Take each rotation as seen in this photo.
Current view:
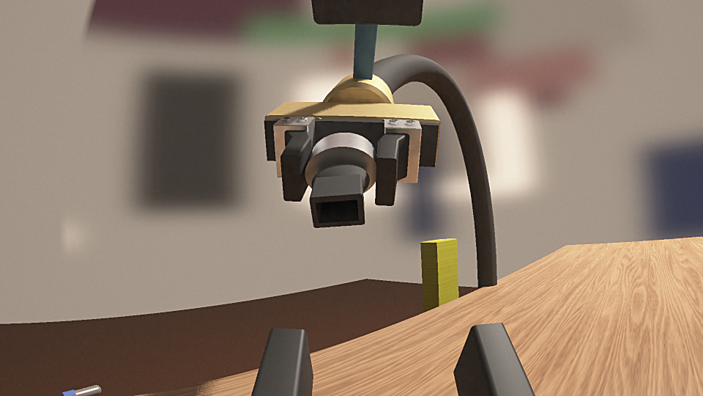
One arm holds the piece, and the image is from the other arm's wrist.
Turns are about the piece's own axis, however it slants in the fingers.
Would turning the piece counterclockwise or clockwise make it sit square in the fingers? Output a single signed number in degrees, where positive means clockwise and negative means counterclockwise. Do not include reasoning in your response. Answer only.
+6
